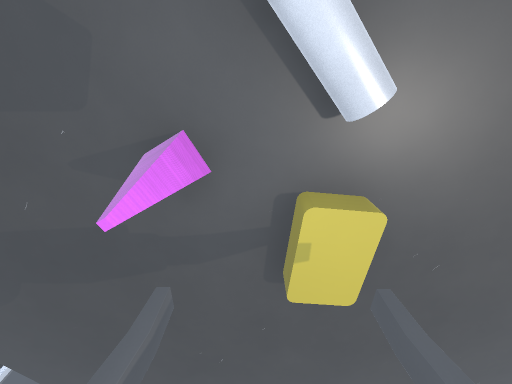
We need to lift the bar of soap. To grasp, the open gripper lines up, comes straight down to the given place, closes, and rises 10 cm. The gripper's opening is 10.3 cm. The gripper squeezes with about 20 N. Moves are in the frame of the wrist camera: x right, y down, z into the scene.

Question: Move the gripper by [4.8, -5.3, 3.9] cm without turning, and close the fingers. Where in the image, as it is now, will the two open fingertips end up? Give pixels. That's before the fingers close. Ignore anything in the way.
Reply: [263, 193] and [411, 194]

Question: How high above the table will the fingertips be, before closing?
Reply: 1.1 cm

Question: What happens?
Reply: A finger catches its edge, and pushes it aside.

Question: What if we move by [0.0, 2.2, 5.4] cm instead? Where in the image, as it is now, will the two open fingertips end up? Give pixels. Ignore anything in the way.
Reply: [199, 292] and [334, 293]

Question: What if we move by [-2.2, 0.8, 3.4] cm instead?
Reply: [159, 283] and [312, 284]
